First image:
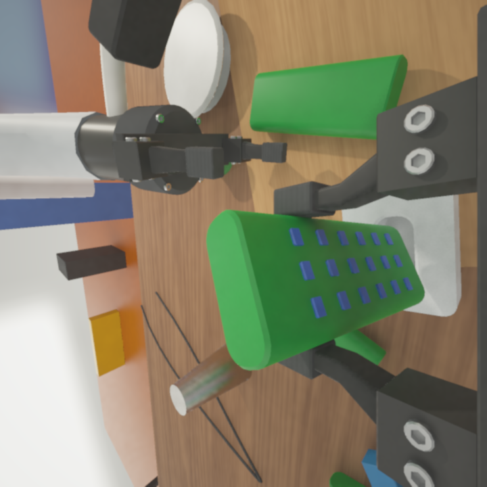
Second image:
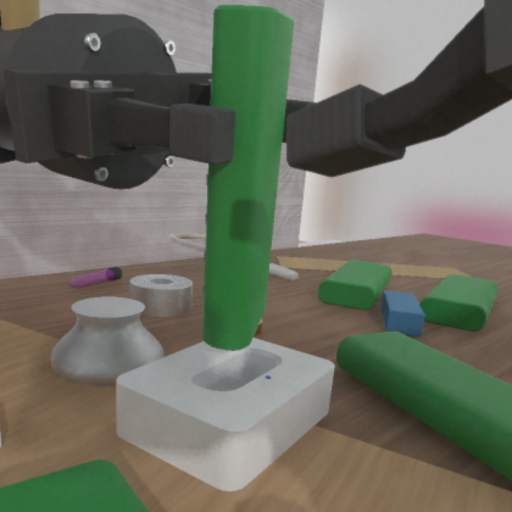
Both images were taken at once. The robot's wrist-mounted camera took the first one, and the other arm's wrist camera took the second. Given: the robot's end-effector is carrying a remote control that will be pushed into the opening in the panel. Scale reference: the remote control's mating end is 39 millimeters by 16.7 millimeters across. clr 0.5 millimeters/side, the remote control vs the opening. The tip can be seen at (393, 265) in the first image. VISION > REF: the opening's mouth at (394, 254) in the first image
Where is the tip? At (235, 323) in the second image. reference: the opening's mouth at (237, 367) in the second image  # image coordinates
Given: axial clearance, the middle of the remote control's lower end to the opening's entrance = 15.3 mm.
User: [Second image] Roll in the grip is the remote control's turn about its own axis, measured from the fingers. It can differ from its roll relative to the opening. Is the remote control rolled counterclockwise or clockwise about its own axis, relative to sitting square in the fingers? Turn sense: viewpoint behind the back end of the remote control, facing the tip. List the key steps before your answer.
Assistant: Across its tip, its midline runs from (215, 319) to (255, 326)
Square in the fingers, that would run from (219, 316) to (252, 330)
So it's rolled about 22° counterclockwise
=> Counterclockwise
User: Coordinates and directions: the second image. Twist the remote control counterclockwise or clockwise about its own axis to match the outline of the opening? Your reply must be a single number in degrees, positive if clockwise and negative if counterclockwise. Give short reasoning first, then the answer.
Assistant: Across its tip, its midline runs from (215, 319) to (255, 326)
Matched to the opening, that would run from (219, 316) to (252, 330)
So it's rolled about 22° counterclockwise
=> 22
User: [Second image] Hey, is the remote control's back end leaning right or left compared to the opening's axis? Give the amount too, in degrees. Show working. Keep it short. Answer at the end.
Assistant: Tip at (235, 323)
50 mm back along its center line: (245, 184)
If it were straight, that would be at (246, 180)
The difference has a component of 0.3 px left
At about 3.1 px/mm, that's 0.3 / 3.1 = 0.1 mm
Its back end leans asin(0.1 / 50) = 0° that way
=> 0°
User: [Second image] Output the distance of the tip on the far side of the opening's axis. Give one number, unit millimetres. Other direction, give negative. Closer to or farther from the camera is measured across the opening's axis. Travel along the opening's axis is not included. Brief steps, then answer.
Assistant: The second image: tip at (235, 323), opening at (237, 367)
The first image: tip at (393, 265), opening at (394, 254)
Let g be the gap along the axis, d the offset away from the second image's camera, and s the offset to the right in the second image
s ≈ -1.7 mm
In the second image it looks 15.6 mm out along the axis: 0.92 g + 0.4 d = 15.6
In the first image it looks 4.1 mm across the axis (down is positive): 1.0 d - 0.05 s = 4.1
Solving: g = 15.2 mm, d = 4.0 mm
=> 4.0
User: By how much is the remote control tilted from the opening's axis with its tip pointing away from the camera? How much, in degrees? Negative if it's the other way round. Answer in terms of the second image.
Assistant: 11
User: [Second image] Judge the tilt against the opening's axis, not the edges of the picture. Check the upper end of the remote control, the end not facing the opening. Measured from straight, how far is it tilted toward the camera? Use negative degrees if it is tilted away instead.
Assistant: 11°
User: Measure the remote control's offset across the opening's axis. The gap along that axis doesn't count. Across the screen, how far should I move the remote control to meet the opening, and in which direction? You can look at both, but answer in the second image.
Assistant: 1.7 mm to the right
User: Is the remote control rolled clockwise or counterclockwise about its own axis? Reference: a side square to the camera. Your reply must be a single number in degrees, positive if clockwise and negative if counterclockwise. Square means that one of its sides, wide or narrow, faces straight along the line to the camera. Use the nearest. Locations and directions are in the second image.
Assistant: 12
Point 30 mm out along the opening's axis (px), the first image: (374, 266)
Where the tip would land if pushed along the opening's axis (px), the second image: (232, 362)
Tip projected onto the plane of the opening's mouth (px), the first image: (402, 258)
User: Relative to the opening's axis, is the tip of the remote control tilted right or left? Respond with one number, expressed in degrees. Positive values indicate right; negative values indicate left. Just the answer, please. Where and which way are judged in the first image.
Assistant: 7
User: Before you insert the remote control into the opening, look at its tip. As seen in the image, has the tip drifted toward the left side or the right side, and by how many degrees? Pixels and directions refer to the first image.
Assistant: The right side, 7 degrees
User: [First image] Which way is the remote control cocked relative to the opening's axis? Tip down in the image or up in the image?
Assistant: Down
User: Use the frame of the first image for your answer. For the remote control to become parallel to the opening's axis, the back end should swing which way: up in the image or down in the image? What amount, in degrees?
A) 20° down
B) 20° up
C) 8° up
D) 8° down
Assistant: D
